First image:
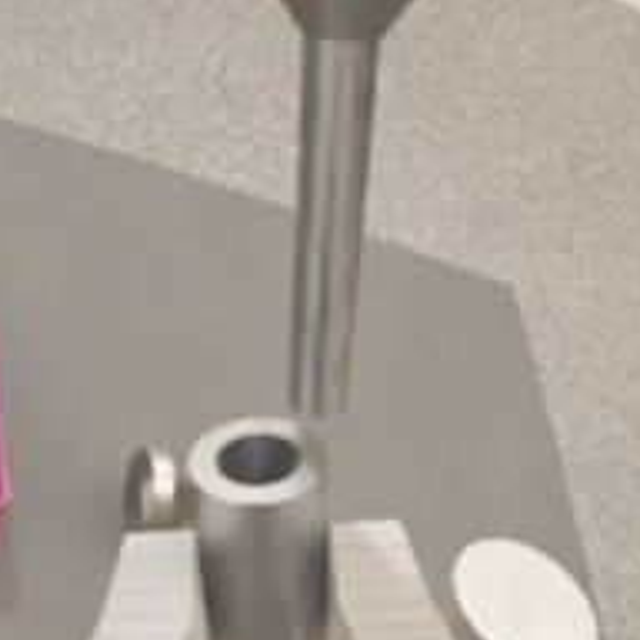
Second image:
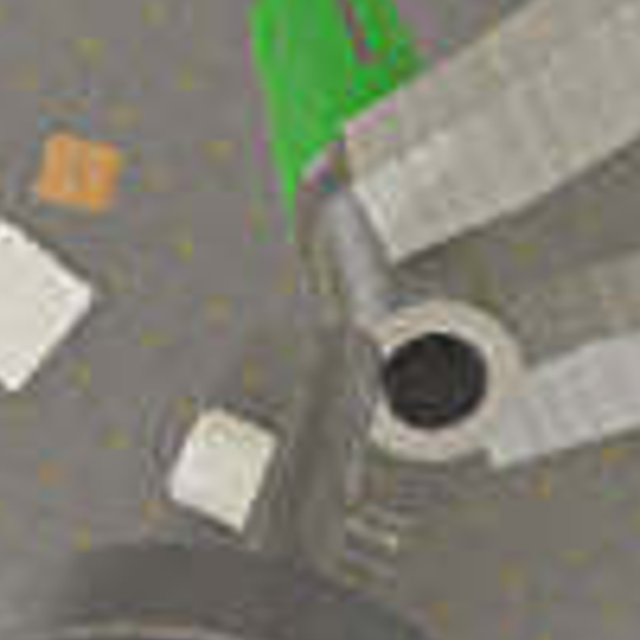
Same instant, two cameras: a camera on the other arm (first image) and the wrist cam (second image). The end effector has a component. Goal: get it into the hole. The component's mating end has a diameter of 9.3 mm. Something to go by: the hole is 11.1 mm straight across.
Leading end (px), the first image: (316, 407)
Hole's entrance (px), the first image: (258, 459)
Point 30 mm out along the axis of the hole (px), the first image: (245, 249)
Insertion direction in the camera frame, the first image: [0.05, 0.76, 0.65]
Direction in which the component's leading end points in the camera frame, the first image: [-0.04, 0.88, 0.47]
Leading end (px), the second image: (348, 358)
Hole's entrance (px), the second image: (434, 382)
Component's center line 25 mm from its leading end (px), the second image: (310, 481)
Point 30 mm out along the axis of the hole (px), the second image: (480, 533)
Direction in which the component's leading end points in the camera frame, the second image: [0.19, -0.58, 0.79]
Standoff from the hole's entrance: 3.1 mm
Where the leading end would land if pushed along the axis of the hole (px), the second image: (344, 345)
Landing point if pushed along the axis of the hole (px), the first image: (316, 426)
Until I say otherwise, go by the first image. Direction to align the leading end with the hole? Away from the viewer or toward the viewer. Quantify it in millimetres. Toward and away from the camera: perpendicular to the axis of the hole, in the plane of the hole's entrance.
Toward, 6.5 mm
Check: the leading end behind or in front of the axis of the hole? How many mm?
Behind, 6.5 mm
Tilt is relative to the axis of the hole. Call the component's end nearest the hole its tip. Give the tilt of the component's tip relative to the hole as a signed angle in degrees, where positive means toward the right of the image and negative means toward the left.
-5°
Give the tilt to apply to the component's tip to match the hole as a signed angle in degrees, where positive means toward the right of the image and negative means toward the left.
+5°
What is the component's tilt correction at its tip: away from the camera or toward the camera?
The tip needs 12° away from the camera.
